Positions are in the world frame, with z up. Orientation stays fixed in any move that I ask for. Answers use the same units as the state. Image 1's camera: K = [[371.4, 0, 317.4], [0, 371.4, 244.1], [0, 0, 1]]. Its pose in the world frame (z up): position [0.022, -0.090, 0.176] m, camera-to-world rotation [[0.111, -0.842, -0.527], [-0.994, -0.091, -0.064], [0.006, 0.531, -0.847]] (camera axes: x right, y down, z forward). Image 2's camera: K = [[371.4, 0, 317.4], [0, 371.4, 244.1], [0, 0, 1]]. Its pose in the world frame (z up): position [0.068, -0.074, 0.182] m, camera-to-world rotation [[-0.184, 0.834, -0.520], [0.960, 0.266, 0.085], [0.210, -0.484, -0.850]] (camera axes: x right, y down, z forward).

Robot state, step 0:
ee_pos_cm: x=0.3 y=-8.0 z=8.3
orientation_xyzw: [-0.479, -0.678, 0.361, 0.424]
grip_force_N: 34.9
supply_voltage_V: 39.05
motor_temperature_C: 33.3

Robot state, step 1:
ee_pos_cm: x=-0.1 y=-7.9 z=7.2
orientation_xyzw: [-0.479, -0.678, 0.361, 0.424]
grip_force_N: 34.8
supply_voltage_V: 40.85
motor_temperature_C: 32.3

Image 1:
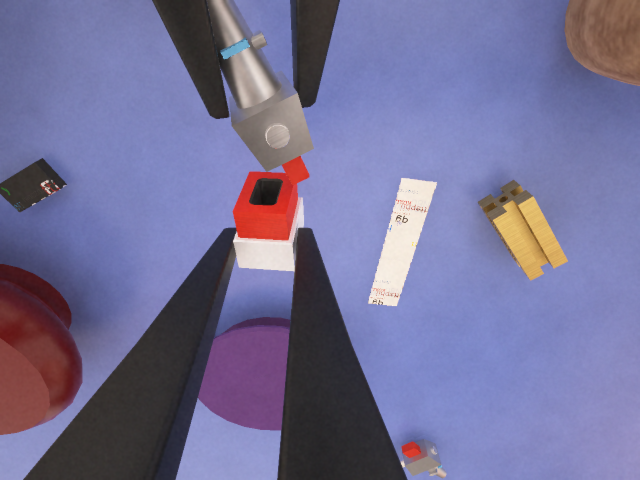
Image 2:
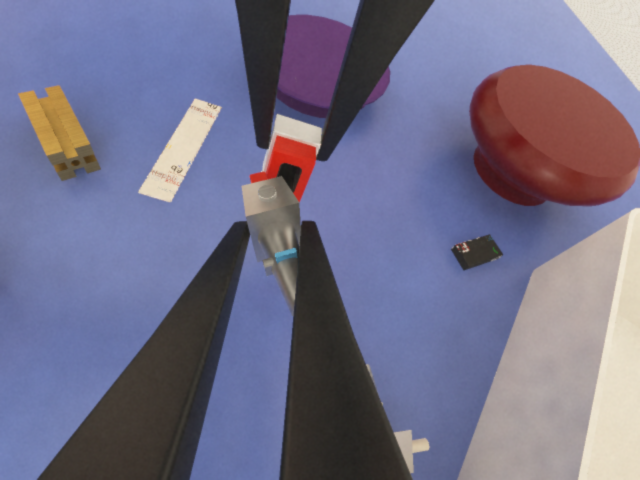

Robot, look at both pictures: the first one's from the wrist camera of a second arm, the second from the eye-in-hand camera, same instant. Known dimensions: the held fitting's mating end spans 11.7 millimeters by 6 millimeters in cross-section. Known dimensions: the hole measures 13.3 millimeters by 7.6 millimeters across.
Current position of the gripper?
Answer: x=-0.1 y=-7.9 z=7.2
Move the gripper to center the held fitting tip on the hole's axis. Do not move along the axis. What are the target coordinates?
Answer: x=-0.2 y=-6.9 z=7.1
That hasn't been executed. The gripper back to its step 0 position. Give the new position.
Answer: x=0.3 y=-8.0 z=8.3
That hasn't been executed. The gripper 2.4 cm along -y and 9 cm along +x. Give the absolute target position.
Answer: x=8.9 y=-10.3 z=7.2
